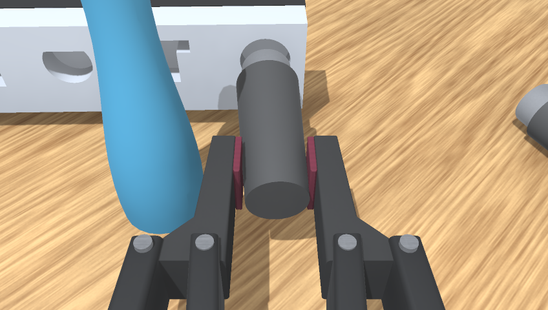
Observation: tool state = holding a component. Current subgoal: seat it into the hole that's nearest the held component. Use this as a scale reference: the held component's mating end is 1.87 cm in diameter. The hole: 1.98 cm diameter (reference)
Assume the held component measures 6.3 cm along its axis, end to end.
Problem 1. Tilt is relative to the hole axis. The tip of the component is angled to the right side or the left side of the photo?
It is angled to the left side.
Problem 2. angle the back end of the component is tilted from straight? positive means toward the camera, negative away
-4°
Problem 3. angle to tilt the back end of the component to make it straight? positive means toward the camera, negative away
+4°
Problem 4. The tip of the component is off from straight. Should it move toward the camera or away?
away
